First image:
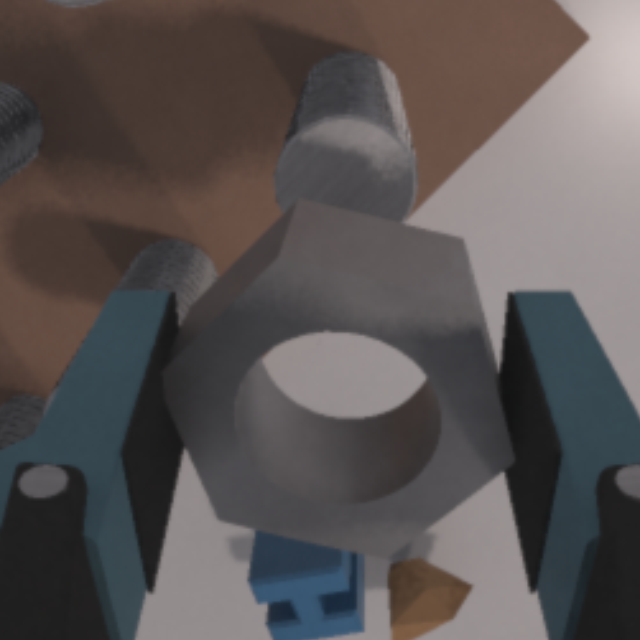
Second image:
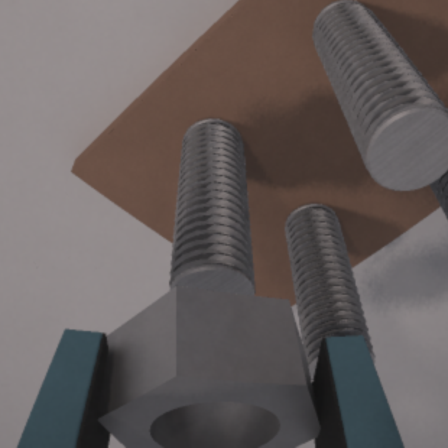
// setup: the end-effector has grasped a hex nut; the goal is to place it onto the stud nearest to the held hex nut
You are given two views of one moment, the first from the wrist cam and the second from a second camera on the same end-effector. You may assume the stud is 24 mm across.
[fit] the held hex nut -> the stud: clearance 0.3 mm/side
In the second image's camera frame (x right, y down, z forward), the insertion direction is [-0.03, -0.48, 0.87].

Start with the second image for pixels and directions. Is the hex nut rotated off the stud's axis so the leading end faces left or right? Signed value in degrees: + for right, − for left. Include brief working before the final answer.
Leading end at (210, 349)
20 mm back along its center line: (215, 430)
If it were straight, that would be at (210, 431)
The difference has a component of 4.9 px right
At about 5.29 px/mm, that's 4.9 / 5.29 = 0.9 mm
Its tail end leans asin(0.9 / 20) = 3° that way, so its leading end points left
So: -3

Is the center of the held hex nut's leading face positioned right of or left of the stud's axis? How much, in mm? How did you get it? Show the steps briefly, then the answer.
Leading end at (210, 349), stud at (212, 296)
Gap along the axis ≈ 27.3 mm
Pushed straight on, it lands at (210, 259)
Its miss has a component of 1.8 px left
Scale that way ≈ 3.85 px/mm
Offset = 1.8 / 3.85 = 0.5 mm
So: left, 0.5 mm

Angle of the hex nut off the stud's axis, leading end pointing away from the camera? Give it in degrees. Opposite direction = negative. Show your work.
Leading end at (210, 349)
20 mm back along its center line: (215, 430)
If it were straight, that would be at (210, 431)
The difference has a component of 1.2 px toward the camera
At about 2.07 px/mm, that's 1.2 / 2.07 = 0.6 mm
Its tail end leans asin(0.6 / 20) = 2° that way, so its leading end points away from the camera
So: 2

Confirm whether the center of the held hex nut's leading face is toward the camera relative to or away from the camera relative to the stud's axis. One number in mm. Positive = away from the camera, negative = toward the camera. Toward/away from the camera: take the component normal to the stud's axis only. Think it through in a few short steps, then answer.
The second image: leading end at (210, 349), stud at (212, 296)
The first image: leading end at (347, 343), stud at (346, 185)
Let g be the gap along the axis, d the offset away from the second image's camera, and s the offset to the right in the second image
s ≈ -0.5 mm
In the second image it looks 11.6 mm out along the axis: 0.77 g + 0.64 d = 11.6
In the first image it looks 21.8 mm out along the axis: 0.28 g - 0.96 d + 0.05 s = 21.8
Solving: g = 27.3 mm, d = -14.8 mm
So: -14.8

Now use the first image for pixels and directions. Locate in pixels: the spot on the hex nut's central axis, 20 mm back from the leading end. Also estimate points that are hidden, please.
(337, 421)

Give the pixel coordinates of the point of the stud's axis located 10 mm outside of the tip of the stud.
(345, 204)

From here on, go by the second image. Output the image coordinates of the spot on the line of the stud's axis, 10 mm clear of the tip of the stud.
(212, 325)

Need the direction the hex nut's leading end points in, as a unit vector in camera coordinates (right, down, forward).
[-0.07, -0.46, 0.89]

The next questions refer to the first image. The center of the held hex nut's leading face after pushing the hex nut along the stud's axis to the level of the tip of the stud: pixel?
(349, 271)

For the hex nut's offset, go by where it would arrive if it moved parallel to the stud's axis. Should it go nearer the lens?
Yes
